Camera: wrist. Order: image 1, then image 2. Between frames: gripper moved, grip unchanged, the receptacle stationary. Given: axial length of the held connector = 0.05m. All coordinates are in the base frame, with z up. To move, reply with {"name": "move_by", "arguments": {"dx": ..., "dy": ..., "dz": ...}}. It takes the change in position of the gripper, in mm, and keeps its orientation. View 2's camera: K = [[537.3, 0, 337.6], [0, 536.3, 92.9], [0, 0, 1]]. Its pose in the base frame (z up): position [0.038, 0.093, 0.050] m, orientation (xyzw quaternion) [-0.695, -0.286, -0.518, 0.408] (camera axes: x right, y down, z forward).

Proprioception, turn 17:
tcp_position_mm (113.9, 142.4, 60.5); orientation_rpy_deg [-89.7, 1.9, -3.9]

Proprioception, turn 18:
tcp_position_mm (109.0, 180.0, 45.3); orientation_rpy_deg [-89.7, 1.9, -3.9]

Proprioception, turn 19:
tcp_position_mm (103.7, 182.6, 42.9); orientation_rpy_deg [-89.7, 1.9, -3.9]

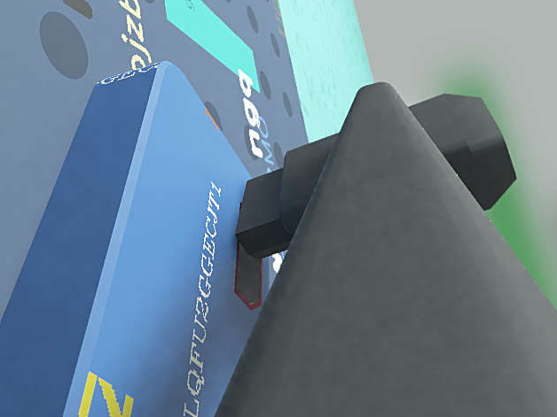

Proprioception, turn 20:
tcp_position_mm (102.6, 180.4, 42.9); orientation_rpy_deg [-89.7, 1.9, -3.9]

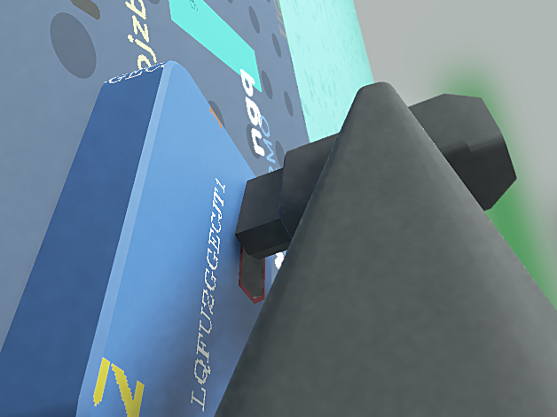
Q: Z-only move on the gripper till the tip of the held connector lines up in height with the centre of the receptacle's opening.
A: {"name": "move_by", "arguments": {"dx": 0.0, "dy": 0.0, "dz": -0.6}}
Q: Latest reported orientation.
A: [-89.7, 1.9, -3.9]
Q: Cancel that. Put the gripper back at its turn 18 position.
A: {"name": "move_by", "arguments": {"dx": 6.4, "dy": -0.4, "dz": 2.4}}
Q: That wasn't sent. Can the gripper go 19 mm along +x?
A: {"name": "move_by", "arguments": {"dx": 19.0, "dy": 0.0, "dz": 0.0}}
